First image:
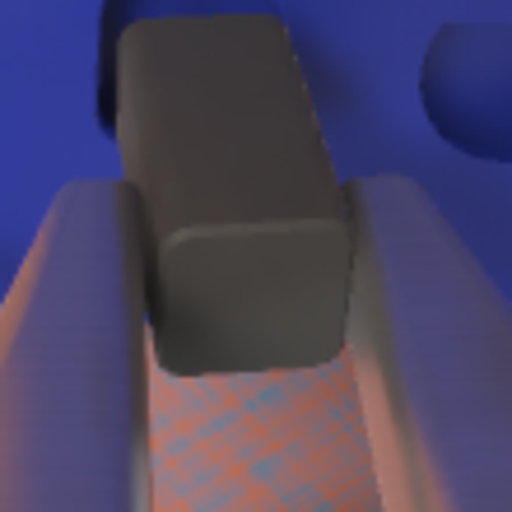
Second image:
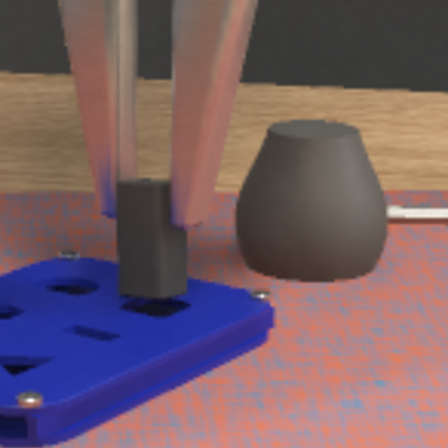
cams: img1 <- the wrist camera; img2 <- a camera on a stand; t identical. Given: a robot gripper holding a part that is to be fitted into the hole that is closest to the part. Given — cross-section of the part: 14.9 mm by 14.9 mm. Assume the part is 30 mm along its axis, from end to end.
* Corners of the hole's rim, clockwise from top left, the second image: (115, 307), (149, 294), (195, 304), (163, 318)
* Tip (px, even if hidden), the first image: (201, 83)
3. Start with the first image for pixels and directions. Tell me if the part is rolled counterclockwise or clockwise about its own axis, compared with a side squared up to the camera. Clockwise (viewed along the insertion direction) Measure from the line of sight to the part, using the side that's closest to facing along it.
Clockwise
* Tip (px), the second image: (152, 294)
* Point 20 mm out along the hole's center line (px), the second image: (155, 234)
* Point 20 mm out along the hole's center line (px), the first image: (198, 173)
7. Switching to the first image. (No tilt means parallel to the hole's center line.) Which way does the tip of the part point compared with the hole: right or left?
Left
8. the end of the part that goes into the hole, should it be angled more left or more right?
right
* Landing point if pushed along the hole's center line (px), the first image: (199, 69)
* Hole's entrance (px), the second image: (155, 306)
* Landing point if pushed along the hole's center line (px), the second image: (153, 305)
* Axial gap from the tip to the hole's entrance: 3 mm
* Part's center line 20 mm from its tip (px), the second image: (151, 220)
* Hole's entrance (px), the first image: (186, 67)
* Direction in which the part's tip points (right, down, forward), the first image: [-0.09, -0.43, 0.90]
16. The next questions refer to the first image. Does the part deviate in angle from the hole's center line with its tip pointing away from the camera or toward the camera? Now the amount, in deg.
8° toward
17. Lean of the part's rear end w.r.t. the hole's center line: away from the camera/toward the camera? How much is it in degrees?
8° away
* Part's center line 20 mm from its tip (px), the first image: (235, 220)
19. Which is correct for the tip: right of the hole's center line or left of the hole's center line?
Right
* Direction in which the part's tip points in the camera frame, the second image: [-0.02, 0.96, 0.27]
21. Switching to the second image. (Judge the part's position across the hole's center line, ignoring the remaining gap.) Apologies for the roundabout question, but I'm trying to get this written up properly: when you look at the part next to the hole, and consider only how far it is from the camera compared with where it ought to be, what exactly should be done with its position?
Move it closer to the camera
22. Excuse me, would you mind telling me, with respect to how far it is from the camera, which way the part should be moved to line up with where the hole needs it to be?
Nearer the camera
